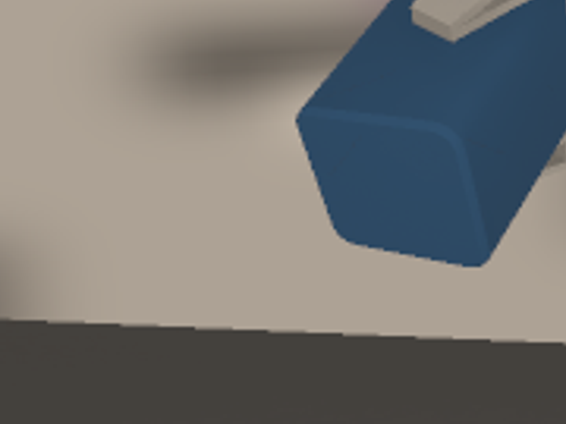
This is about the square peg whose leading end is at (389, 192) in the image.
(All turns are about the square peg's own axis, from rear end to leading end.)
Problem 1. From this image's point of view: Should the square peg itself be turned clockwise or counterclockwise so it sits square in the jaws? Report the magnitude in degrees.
clockwise, 4°
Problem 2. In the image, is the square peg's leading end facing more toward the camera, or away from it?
toward
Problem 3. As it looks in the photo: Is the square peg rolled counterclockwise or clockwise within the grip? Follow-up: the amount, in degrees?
counterclockwise, 4°
